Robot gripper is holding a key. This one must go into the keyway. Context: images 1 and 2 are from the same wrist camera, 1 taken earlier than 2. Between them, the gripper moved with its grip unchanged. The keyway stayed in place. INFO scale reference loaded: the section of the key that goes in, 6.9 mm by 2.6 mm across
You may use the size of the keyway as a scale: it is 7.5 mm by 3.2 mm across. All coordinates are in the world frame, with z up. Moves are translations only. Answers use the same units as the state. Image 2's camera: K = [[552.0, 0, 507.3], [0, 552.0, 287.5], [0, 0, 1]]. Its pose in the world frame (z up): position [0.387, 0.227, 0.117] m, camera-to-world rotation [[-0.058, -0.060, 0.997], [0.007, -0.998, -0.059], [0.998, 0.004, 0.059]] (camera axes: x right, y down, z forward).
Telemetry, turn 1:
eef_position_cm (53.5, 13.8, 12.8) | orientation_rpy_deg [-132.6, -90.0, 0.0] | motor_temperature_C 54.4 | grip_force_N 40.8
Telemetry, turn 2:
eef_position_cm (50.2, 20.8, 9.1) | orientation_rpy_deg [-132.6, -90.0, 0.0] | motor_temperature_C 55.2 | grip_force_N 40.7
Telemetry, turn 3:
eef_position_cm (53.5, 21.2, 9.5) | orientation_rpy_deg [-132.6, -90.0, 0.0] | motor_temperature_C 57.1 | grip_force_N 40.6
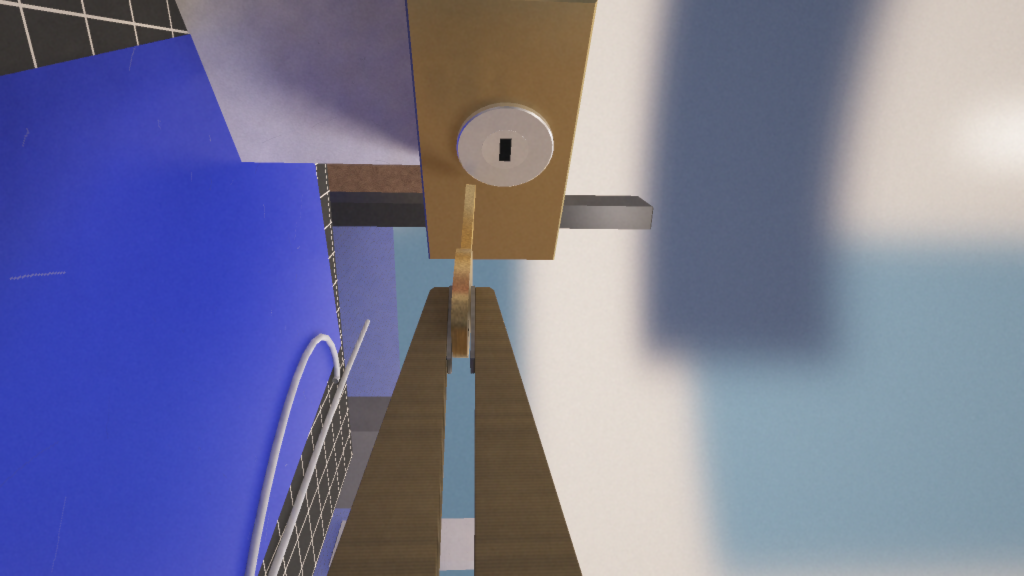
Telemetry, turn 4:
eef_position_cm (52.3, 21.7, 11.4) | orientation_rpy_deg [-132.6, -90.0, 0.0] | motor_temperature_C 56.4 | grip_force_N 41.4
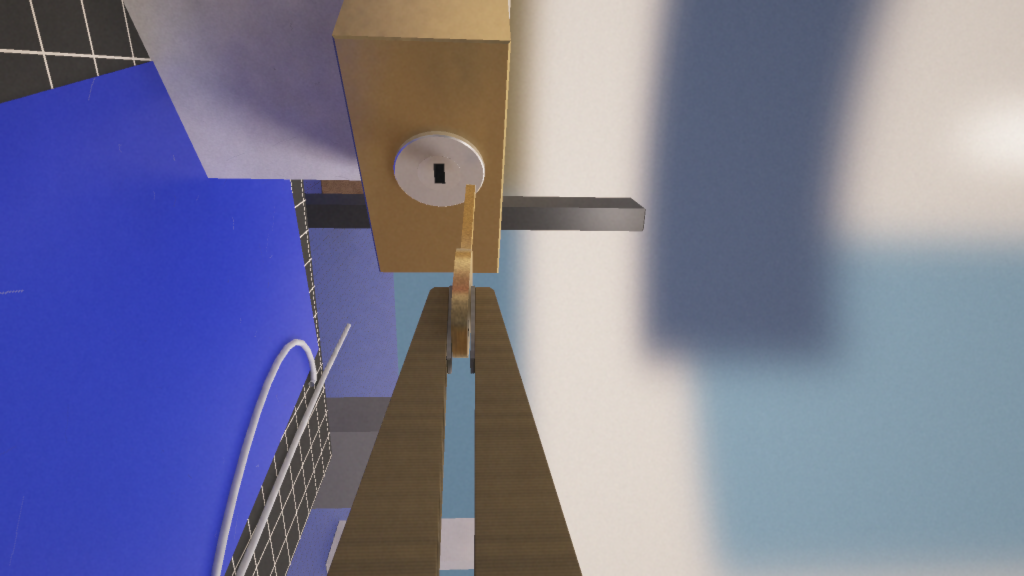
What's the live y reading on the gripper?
21.7

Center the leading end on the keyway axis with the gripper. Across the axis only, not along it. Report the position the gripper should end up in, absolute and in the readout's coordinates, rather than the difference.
(52.3, 21.7, 10.5)

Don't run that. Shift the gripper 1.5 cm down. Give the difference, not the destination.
(0.0, 0.0, -1.5)

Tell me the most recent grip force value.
41.4 N

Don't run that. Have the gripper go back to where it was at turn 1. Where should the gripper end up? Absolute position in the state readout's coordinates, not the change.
(53.5, 13.8, 12.8)
